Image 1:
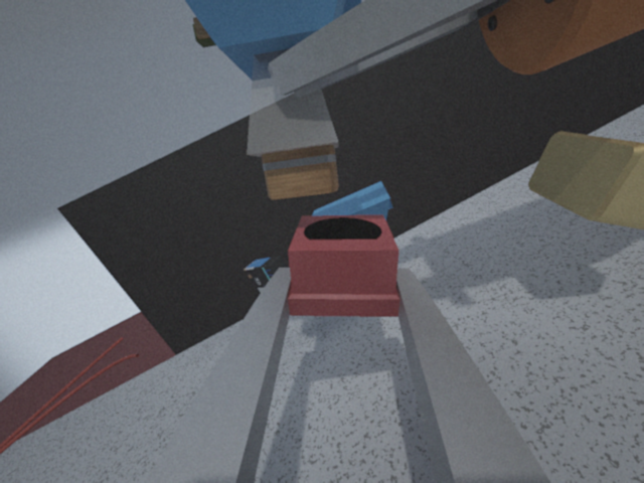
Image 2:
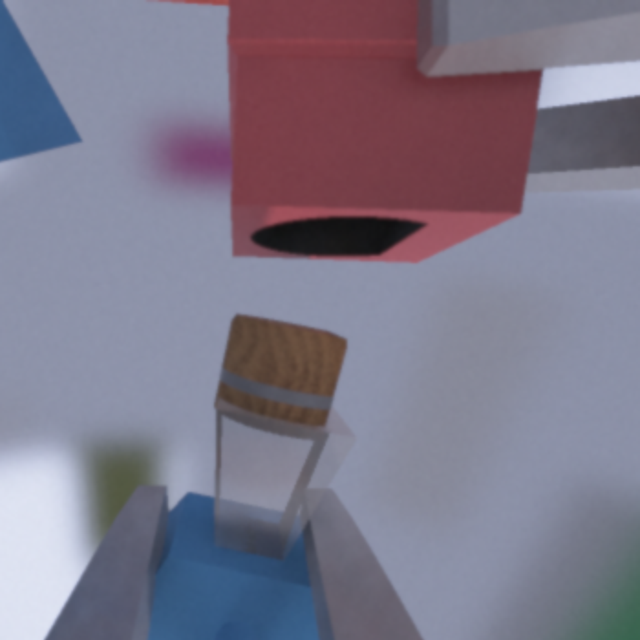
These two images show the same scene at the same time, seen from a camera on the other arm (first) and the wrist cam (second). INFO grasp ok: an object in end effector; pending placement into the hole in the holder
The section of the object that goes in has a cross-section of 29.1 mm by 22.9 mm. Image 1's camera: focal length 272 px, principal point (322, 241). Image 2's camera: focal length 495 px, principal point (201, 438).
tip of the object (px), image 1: (304, 194)
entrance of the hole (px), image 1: (342, 230)
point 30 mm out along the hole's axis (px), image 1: (341, 155)
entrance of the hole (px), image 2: (343, 240)
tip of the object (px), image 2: (299, 326)
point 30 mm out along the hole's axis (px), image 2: (327, 410)
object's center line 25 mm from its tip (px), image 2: (272, 437)
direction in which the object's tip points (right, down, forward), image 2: [0.19, -0.94, -0.29]
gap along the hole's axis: 14.4 mm
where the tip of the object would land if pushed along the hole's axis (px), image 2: (305, 255)
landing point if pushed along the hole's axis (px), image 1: (306, 226)
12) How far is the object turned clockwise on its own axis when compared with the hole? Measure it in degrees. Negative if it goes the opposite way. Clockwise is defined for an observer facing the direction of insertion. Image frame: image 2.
0
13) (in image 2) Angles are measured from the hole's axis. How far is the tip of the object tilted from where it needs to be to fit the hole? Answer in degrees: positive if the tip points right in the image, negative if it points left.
+9°
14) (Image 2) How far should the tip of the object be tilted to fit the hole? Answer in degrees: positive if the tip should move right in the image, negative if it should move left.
-9°
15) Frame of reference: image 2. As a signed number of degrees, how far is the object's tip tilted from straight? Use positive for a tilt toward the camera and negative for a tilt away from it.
+5°
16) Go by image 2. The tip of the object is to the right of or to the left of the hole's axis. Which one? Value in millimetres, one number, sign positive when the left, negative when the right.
6.7
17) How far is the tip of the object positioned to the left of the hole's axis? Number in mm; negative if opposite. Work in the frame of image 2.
6.7
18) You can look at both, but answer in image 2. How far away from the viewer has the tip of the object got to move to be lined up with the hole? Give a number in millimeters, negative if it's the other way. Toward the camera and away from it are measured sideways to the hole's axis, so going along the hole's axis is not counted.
-14.9
